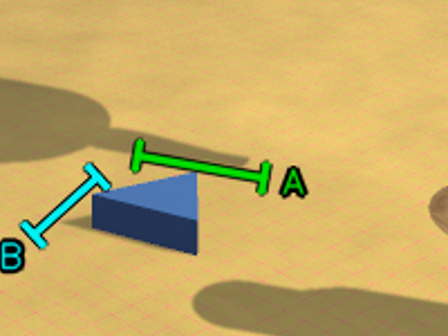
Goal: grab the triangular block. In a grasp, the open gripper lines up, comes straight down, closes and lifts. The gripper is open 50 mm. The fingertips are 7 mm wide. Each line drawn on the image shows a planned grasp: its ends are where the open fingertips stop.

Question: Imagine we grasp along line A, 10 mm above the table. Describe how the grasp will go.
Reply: The fingers miss it, and close on air.
